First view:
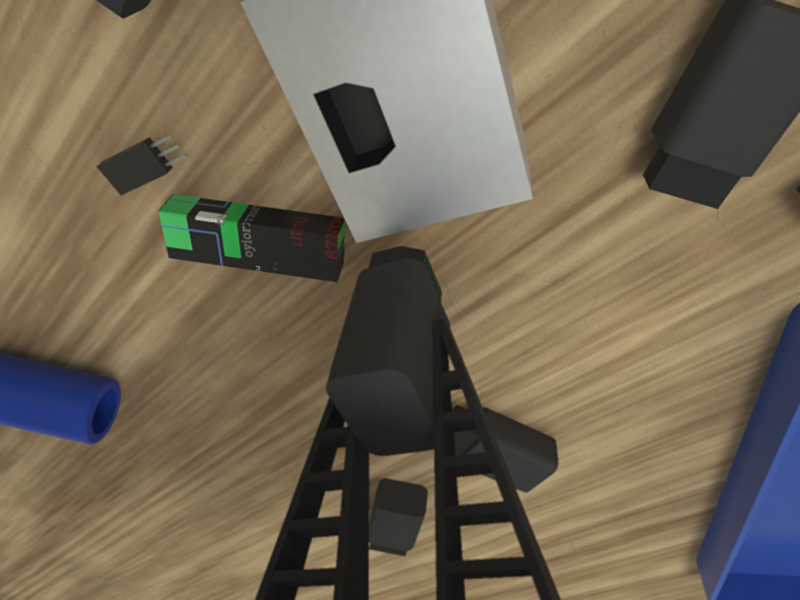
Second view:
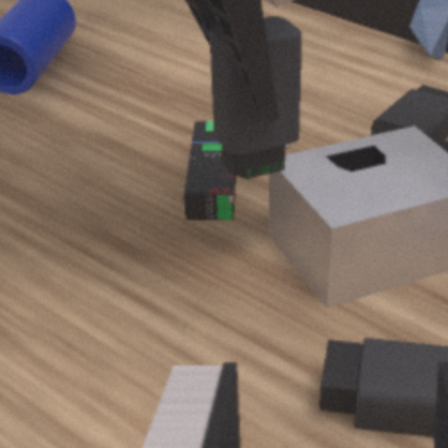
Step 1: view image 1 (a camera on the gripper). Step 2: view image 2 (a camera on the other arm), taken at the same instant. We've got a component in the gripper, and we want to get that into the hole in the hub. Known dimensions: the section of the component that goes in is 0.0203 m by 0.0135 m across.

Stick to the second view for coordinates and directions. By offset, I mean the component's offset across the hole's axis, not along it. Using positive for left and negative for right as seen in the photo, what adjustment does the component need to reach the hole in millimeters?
-36 mm

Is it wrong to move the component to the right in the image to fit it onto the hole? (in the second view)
No

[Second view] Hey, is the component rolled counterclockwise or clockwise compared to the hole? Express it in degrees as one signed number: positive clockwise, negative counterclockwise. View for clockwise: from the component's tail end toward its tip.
-1

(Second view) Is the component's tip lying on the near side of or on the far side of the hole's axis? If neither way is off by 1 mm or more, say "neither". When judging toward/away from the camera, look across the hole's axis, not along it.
near side

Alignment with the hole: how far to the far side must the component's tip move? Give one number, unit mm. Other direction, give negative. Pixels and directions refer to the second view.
19
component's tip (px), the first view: (410, 276)
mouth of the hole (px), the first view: (357, 127)
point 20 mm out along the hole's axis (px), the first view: (340, 164)
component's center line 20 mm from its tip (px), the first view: (401, 326)
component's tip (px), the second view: (257, 165)
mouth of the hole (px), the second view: (359, 159)
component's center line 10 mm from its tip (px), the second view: (256, 139)
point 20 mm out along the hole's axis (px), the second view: (363, 108)
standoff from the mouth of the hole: 6 mm
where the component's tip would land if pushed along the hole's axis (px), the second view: (257, 182)
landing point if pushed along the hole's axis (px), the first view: (412, 262)
